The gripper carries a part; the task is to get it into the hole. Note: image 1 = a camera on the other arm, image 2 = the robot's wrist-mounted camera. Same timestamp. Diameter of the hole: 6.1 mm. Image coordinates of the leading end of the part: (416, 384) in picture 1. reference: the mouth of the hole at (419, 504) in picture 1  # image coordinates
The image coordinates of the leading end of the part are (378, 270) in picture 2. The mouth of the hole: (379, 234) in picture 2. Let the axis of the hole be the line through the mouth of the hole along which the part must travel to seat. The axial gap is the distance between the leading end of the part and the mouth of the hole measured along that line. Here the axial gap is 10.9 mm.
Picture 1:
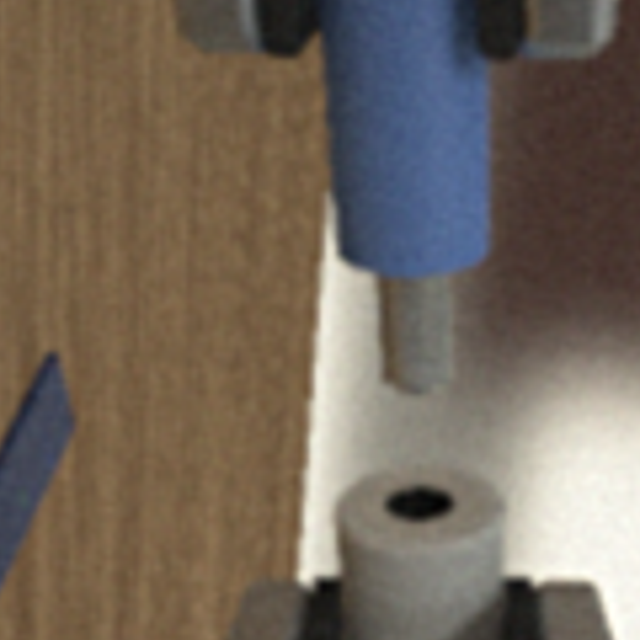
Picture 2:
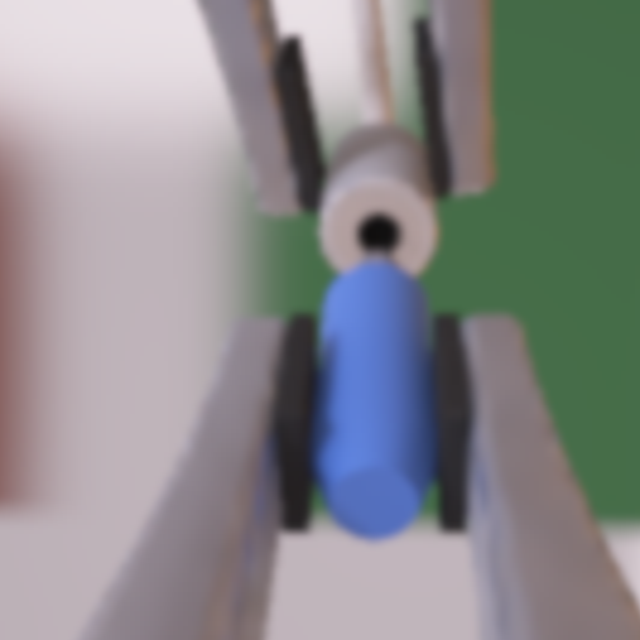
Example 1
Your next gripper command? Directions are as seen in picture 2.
It's lined up and straight, so slide it straight in.

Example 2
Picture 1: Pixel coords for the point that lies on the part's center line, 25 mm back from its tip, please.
(405, 43)

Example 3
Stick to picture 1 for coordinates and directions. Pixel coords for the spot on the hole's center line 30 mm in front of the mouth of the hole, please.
(407, 134)

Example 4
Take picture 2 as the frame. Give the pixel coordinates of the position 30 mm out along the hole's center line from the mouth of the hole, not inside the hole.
(377, 343)

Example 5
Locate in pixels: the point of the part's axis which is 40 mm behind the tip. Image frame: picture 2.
(374, 451)

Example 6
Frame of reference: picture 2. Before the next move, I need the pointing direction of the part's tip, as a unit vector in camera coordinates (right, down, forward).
[-0.02, -0.52, 0.85]

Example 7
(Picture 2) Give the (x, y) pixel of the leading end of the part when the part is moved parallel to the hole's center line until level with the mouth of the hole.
(378, 235)

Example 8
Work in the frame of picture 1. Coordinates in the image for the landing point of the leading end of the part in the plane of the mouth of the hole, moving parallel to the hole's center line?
(420, 503)

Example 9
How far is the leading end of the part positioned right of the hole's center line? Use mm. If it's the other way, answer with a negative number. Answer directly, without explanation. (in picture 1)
0.1
